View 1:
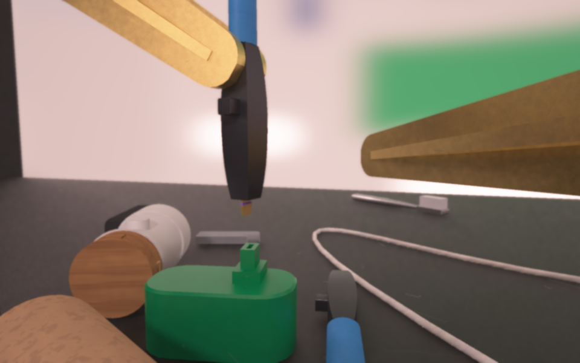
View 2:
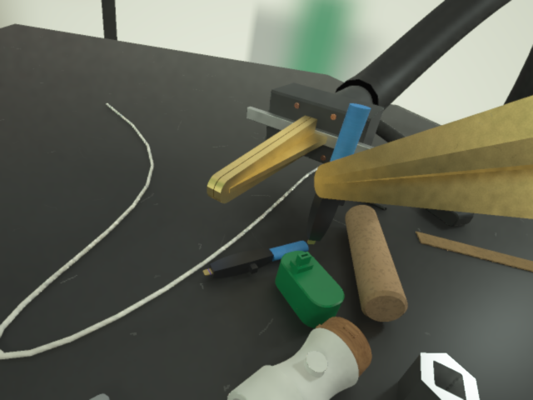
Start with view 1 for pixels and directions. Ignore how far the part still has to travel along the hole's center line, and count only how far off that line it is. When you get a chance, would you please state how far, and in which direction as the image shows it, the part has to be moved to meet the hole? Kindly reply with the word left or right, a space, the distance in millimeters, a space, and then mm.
right 1.1 mm
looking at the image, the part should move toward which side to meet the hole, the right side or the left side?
the right side
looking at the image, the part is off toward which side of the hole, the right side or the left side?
the left side
